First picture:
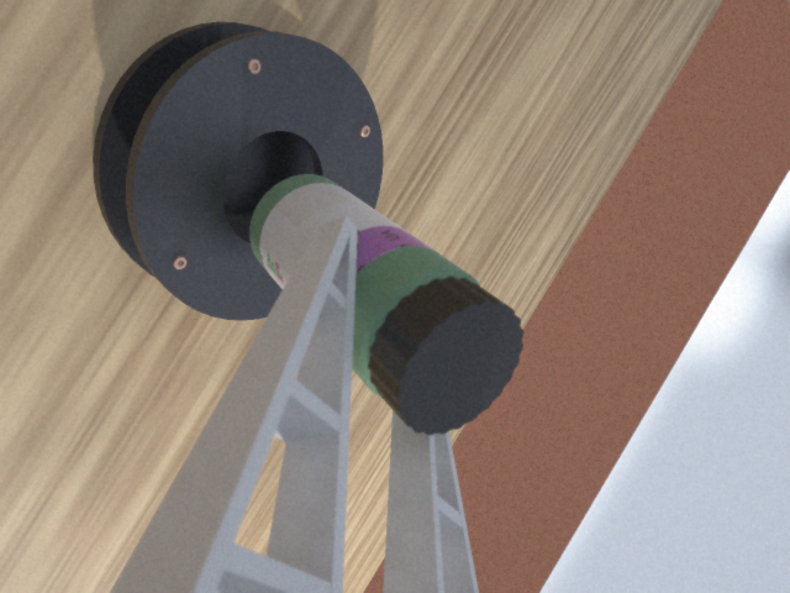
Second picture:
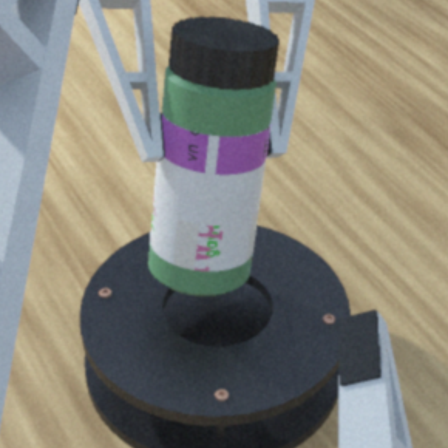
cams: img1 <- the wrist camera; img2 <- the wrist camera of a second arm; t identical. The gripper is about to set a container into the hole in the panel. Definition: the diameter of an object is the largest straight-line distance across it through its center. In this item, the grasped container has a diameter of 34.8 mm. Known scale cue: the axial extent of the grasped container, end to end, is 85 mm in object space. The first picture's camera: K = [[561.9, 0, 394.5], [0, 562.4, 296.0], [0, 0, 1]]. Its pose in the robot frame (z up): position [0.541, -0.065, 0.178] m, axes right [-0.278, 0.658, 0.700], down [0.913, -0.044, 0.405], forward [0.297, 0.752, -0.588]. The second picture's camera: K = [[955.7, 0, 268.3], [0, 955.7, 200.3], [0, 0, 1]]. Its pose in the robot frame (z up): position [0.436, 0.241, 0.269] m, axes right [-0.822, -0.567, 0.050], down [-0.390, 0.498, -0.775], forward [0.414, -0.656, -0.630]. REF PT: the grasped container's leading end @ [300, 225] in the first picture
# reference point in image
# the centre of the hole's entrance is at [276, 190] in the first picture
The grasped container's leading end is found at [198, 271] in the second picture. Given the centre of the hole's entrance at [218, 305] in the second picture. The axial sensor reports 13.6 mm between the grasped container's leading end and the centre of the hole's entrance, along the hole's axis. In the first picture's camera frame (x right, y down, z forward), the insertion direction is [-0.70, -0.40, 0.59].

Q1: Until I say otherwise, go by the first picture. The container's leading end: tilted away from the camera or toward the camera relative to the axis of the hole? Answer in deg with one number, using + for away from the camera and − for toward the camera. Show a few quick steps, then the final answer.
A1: If it were straight, the container would be seen about 42° from end-on
It's seen about 32° from end-on
Its tail end leans 42 - 32 = 10° toward the camera, so its leading end points away from the camera
So: 10

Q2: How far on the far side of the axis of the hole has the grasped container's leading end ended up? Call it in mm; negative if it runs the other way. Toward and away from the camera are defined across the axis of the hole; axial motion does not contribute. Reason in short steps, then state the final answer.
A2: The first picture: leading end at [300, 225], hole at [276, 190]
The second picture: leading end at [198, 271], hole at [218, 305]
Let g be the gap along the axis, d the offset away from the first picture's camera, and s the offset downward in the first picture
s ≈ 6.3 mm
In the first picture it looks 11.4 mm out along the axis: 0.62 g + 0.78 d - 0.02 s = 11.4
In the second picture it looks 11.5 mm out along the axis: 0.7 g - 0.42 d + 0.58 s = 11.5
Solving: g = 13.6 mm, d = 4.0 mm
So: 4.0

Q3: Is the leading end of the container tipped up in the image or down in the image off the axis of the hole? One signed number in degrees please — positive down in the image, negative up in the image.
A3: -7
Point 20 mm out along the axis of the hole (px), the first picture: [314, 210]
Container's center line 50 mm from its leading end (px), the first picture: [379, 296]
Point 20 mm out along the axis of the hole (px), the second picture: [218, 263]
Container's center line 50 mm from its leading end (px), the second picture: [214, 138]
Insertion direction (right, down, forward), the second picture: [-0.05, 0.77, 0.63]
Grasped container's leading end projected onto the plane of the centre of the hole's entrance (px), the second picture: [198, 299]
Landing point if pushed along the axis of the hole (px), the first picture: [276, 212]
